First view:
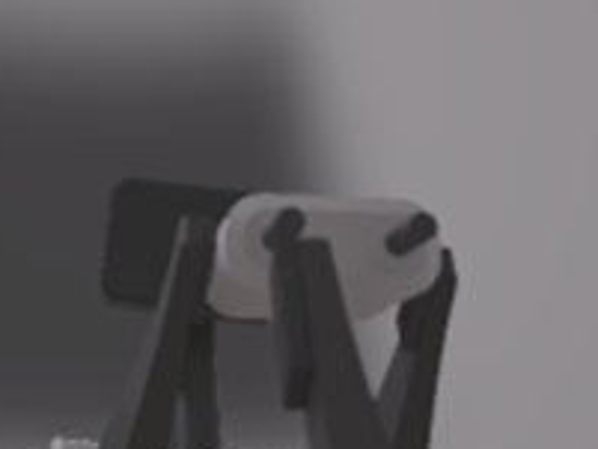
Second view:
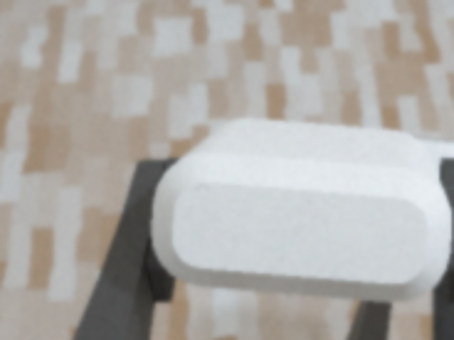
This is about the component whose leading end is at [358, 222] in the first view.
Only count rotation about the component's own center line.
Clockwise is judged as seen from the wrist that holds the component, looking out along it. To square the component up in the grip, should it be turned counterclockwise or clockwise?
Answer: Counterclockwise
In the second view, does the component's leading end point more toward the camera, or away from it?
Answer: Away
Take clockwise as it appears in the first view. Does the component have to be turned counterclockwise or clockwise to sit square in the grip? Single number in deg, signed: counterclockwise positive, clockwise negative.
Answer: -5
